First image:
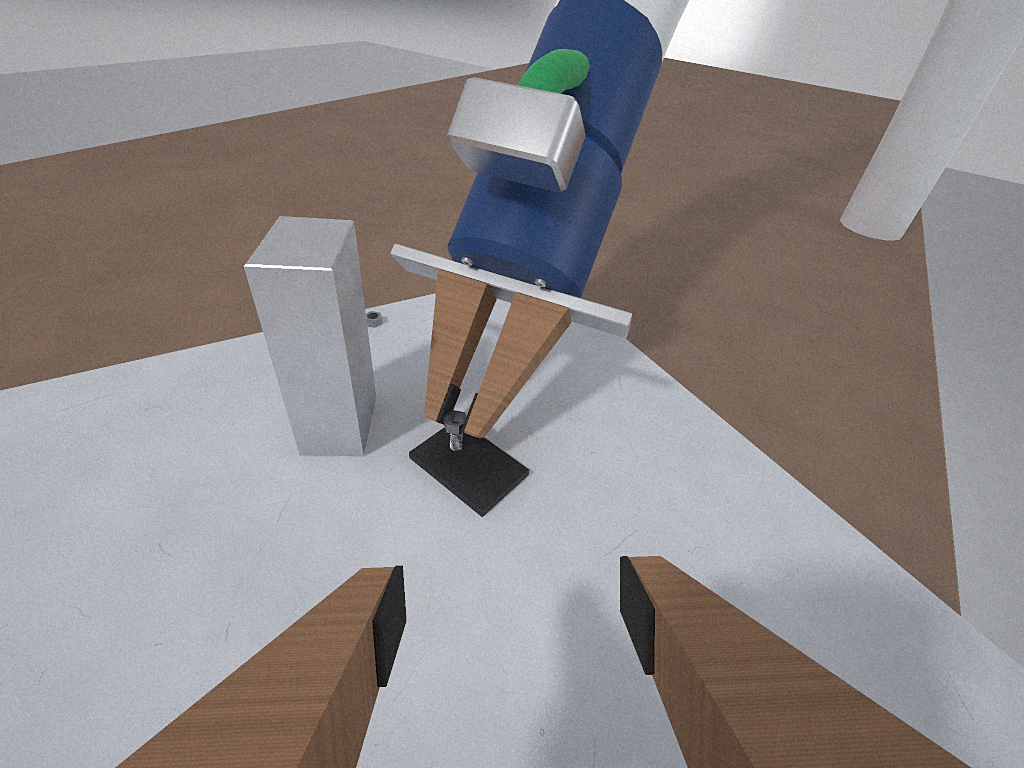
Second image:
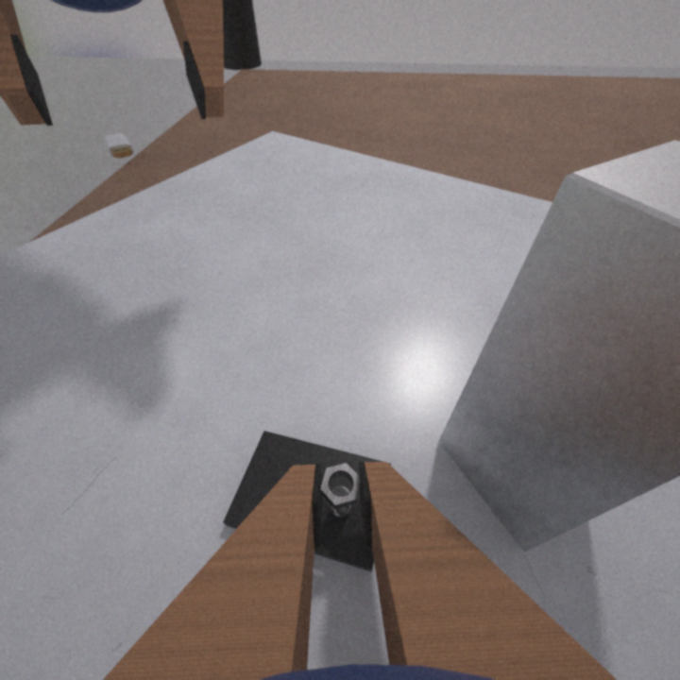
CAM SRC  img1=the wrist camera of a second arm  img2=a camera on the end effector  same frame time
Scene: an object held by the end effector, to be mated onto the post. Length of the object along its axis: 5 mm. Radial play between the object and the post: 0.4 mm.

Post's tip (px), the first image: (456, 431)
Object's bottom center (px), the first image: (455, 426)
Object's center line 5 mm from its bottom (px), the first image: (455, 418)
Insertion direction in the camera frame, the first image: [-0.09, 0.75, 0.66]
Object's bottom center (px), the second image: (340, 488)
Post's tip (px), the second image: (340, 496)
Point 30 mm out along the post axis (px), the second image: (340, 452)
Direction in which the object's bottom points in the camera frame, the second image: [-0.02, 0.62, 0.78]
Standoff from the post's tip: 3.8 mm
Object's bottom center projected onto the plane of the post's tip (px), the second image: (340, 493)
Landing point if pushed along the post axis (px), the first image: (455, 432)

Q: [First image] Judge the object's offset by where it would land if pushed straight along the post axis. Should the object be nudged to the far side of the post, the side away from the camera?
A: Yes

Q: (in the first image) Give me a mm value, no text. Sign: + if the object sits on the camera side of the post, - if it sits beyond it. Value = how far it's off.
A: 0.8
